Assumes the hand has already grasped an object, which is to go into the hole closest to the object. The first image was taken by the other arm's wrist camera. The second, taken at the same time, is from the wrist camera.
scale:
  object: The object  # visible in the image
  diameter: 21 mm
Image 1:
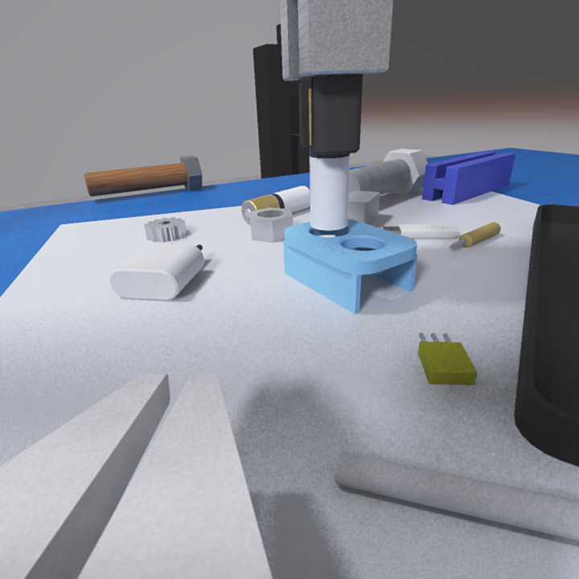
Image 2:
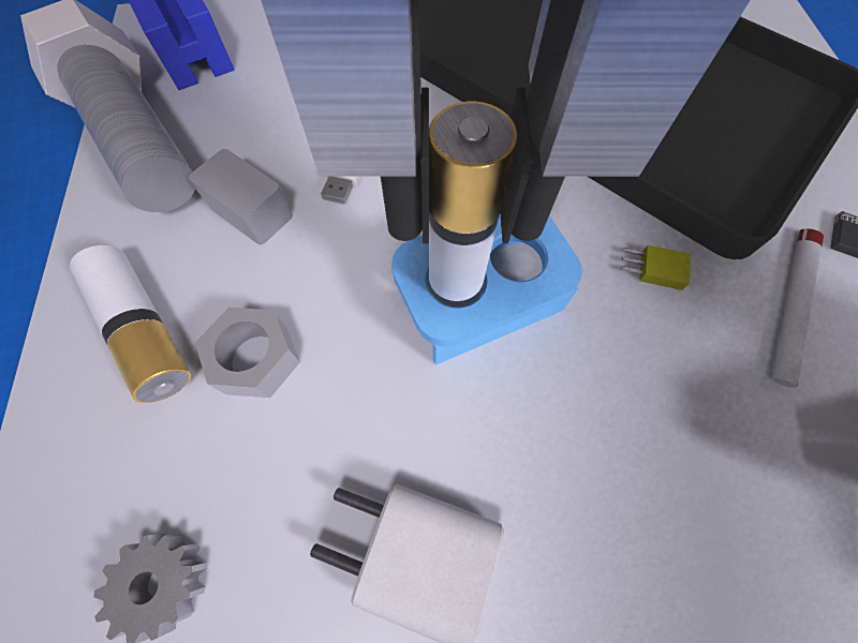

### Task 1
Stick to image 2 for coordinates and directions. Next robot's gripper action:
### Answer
It's lined up and straight, so slide it straight in.
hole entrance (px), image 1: (329, 230)
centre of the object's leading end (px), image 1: (329, 225)
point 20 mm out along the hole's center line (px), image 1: (329, 195)
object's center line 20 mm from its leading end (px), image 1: (329, 189)
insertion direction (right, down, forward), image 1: [0.03, 0.89, 0.44]
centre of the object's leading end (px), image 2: (456, 276)
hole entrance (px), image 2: (456, 280)
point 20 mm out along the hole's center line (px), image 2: (459, 252)
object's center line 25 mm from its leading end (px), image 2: (460, 239)
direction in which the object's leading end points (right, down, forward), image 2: [0.00, 0.39, 0.92]
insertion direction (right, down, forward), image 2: [0.00, 0.39, 0.92]
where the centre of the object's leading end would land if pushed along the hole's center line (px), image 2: (455, 280)
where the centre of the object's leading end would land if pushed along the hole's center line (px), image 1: (328, 230)
